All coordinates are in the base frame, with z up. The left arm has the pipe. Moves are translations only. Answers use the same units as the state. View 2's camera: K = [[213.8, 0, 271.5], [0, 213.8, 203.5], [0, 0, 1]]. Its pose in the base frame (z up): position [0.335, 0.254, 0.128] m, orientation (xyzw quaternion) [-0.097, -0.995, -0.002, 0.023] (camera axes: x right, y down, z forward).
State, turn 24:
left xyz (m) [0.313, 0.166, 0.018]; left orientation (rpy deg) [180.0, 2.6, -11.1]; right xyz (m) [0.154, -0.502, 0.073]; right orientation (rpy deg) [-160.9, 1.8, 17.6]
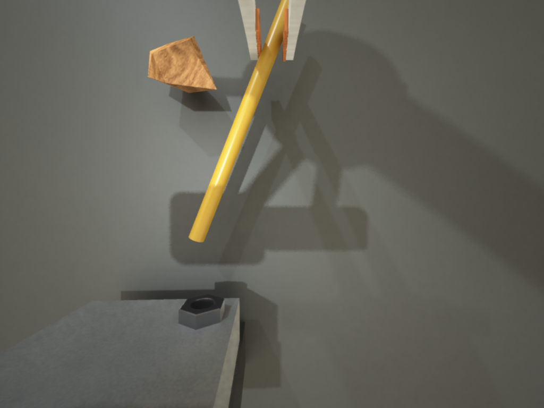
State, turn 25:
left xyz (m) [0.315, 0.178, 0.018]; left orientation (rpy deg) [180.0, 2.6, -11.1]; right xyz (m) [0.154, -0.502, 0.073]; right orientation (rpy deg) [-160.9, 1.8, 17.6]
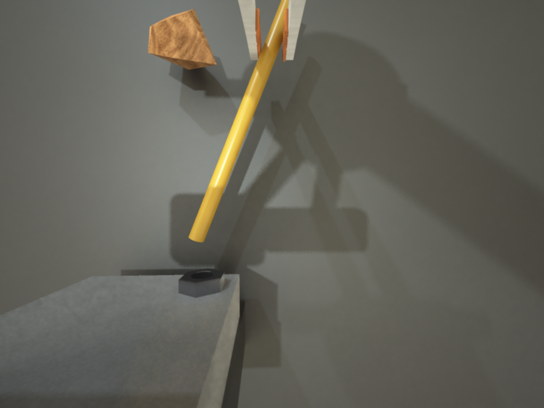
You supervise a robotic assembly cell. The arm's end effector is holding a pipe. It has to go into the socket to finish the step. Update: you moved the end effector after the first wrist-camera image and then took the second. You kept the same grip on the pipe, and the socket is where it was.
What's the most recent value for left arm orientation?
[180.0, 2.6, -11.1]

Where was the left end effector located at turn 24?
[0.313, 0.166, 0.018]
